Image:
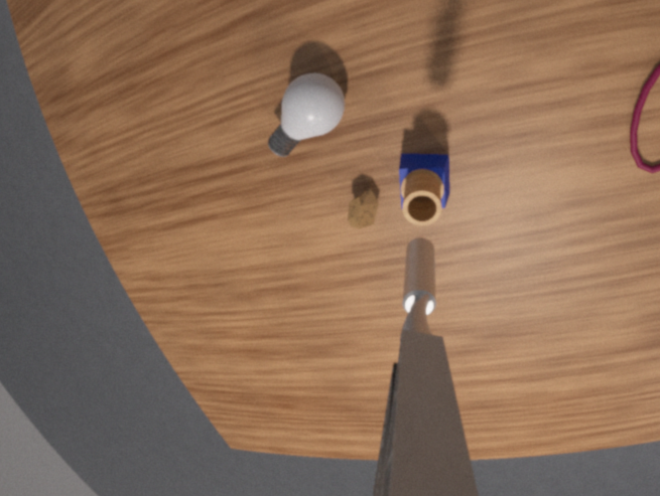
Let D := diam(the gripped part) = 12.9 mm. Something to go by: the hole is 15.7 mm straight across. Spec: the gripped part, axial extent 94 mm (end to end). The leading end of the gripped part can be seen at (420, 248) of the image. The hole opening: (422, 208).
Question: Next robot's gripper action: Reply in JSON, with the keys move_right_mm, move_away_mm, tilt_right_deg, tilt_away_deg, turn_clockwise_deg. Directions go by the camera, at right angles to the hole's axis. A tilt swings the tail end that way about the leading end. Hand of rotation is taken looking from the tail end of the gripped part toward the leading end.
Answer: {"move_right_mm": 0.3, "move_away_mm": 0.1, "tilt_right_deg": 0, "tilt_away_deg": 0, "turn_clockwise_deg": 0}
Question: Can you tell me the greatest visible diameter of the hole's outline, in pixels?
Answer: 30
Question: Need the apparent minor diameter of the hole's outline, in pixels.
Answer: 26
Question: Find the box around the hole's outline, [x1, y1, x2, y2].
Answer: [407, 195, 436, 221]
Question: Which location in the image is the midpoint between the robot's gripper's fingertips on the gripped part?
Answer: (416, 353)
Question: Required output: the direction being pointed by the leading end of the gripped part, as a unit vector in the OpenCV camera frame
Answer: [0.02, -0.44, 0.90]
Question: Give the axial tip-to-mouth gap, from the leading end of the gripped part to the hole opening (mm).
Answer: 41
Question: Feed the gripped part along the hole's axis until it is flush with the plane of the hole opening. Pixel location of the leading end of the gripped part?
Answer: (421, 208)
